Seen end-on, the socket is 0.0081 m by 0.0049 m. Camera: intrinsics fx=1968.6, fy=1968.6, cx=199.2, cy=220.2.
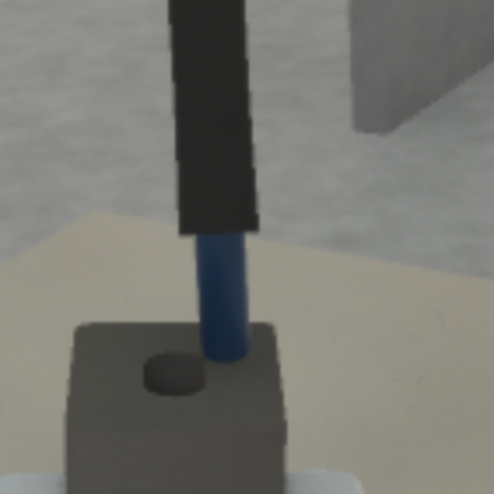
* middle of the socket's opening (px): [175, 373]
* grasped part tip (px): [225, 339]
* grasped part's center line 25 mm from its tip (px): [209, 55]
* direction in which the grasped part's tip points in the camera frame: [0.05, 0.86, 0.50]
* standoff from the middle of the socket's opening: 1 mm
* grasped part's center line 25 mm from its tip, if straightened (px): [226, 36]
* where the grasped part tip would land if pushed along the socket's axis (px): [225, 355]
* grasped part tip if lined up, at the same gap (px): [175, 357]
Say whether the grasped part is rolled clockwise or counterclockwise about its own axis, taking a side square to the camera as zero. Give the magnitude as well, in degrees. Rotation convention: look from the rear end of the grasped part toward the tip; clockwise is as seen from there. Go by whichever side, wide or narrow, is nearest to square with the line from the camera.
0 degrees
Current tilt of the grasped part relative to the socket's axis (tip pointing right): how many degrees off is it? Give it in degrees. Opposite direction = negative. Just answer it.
3
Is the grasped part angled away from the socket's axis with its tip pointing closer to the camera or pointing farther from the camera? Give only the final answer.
farther
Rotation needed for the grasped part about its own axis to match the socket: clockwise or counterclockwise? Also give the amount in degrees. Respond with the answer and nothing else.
0 degrees
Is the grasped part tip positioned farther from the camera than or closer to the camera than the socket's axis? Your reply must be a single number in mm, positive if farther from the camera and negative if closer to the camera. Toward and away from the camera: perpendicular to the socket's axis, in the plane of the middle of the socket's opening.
3
